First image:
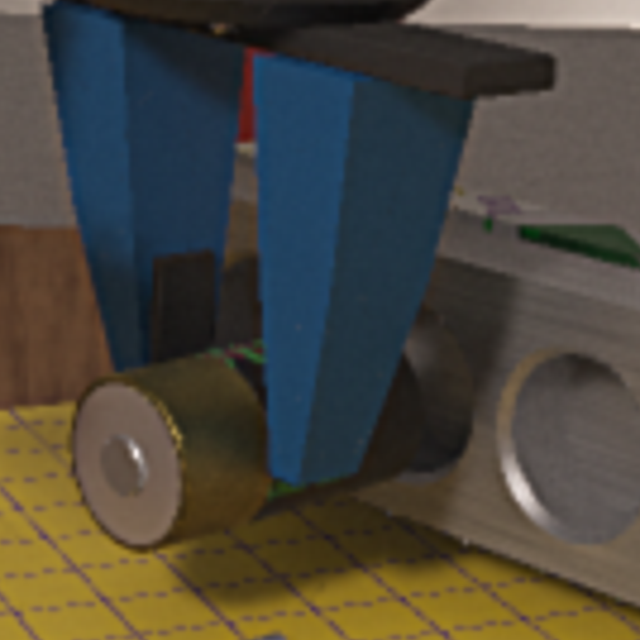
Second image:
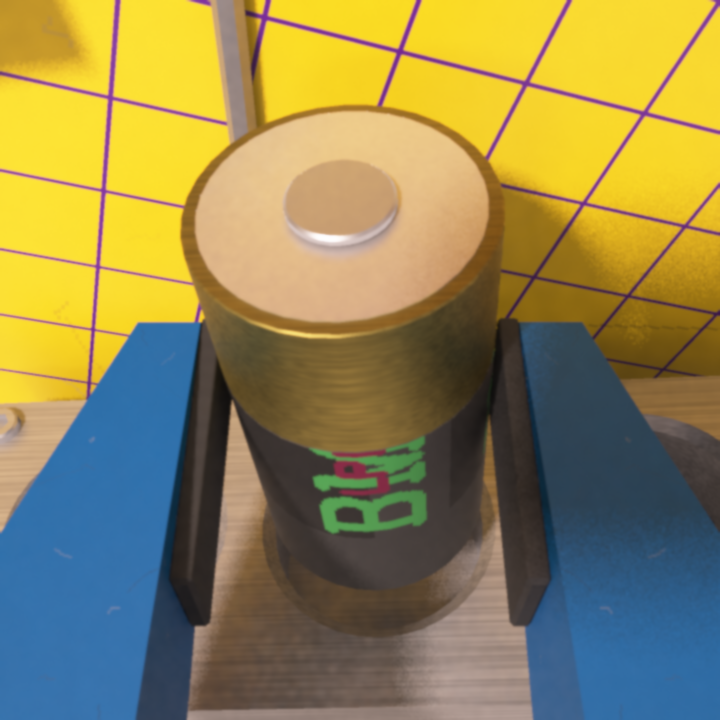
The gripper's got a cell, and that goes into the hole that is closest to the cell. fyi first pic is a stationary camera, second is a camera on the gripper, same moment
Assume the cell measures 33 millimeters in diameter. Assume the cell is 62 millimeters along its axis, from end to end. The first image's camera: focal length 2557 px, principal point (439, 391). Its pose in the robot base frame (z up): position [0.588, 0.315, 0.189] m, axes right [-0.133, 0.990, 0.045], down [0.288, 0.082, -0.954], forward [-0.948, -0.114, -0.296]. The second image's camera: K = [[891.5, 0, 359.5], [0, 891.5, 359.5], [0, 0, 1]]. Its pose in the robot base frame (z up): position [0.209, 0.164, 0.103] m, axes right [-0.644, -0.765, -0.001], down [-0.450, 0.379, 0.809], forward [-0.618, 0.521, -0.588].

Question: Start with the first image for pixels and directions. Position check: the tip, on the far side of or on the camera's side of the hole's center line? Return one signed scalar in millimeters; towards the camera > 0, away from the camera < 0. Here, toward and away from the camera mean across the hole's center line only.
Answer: 0

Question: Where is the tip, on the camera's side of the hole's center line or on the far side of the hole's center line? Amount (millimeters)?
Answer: 0 mm

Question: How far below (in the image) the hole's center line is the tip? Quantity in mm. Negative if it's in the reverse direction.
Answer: 0
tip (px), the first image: (365, 401)
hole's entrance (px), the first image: (404, 390)
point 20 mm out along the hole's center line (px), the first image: (332, 409)
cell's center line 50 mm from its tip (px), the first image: (172, 452)
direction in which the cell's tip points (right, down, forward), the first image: [0.69, -0.19, 0.70]
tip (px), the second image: (375, 490)
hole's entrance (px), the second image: (378, 521)
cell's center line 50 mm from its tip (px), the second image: (349, 278)
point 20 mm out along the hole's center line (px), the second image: (370, 462)
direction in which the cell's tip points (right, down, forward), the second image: [0.07, 0.59, 0.81]
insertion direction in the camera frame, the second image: [0.07, 0.59, 0.81]
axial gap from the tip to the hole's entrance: 11 mm
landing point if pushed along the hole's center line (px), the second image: (379, 520)
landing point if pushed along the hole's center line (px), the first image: (403, 391)
